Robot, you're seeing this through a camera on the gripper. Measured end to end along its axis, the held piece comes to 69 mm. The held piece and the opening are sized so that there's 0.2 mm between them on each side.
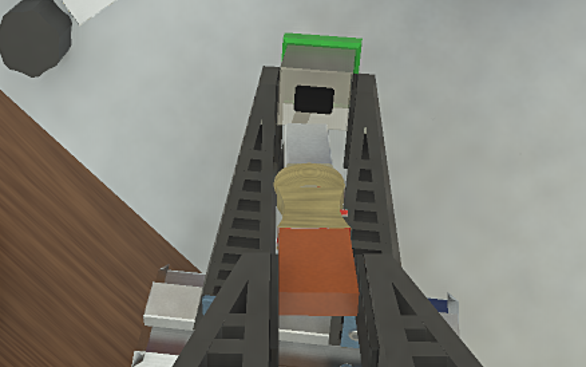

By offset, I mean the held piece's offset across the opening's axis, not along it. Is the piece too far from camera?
No
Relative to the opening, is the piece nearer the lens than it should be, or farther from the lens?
Nearer
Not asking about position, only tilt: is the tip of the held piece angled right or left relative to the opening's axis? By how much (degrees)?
6° left
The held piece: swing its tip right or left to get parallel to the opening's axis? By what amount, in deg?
6° right
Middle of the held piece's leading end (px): (305, 136)
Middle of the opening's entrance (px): (313, 99)
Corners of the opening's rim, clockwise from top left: (295, 84), (334, 88), (332, 114), (293, 111)
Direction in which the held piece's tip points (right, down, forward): [0.04, -0.52, 0.85]
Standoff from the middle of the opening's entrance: 29 mm
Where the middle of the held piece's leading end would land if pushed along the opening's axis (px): (314, 94)
